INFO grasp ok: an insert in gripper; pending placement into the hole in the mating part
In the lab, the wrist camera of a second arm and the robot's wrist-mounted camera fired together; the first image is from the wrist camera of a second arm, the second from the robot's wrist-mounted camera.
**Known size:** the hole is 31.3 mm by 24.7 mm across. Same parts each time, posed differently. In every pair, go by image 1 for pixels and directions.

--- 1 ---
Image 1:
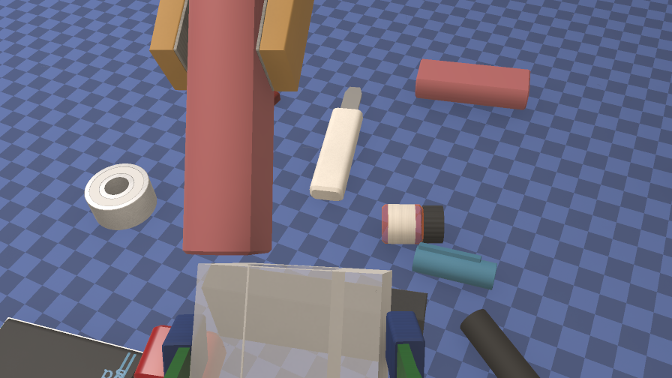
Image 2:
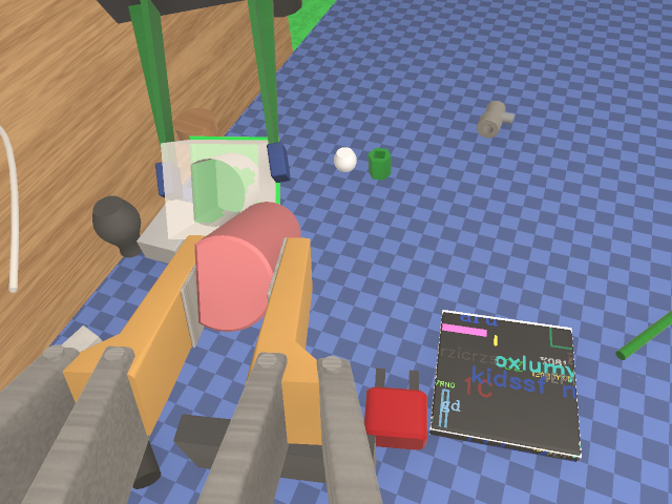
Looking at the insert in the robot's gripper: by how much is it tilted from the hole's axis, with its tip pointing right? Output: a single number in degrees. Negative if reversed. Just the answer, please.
3

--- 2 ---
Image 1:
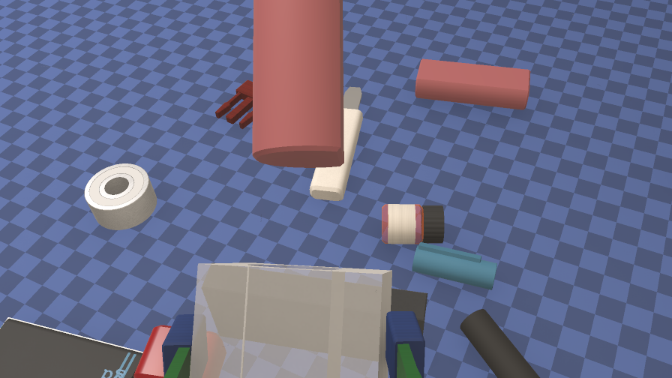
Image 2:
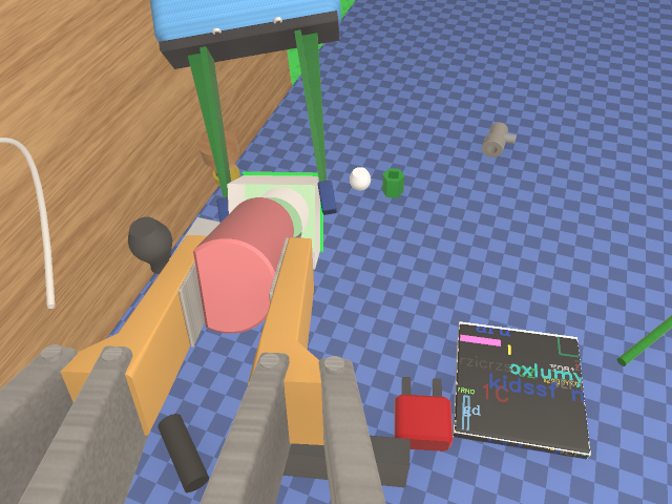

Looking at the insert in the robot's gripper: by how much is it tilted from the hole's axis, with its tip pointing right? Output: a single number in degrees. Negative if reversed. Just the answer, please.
3

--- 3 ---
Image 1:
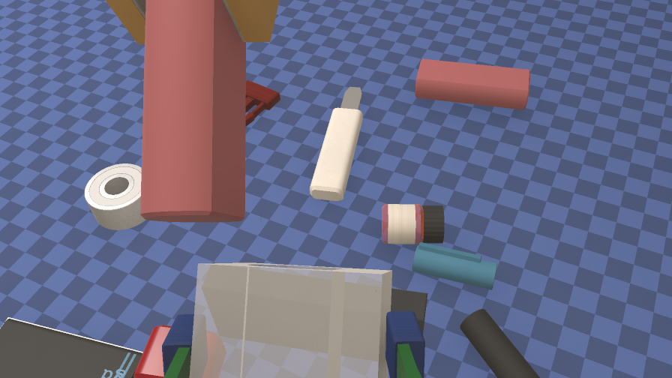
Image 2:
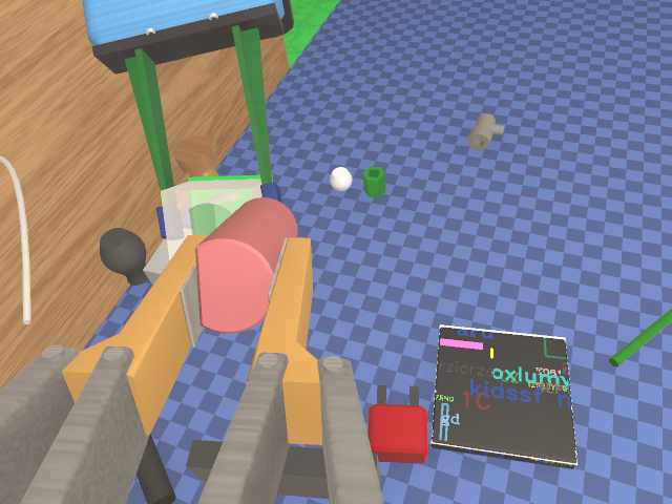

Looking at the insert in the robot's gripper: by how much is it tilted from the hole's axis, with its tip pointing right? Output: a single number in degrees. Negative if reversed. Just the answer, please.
3
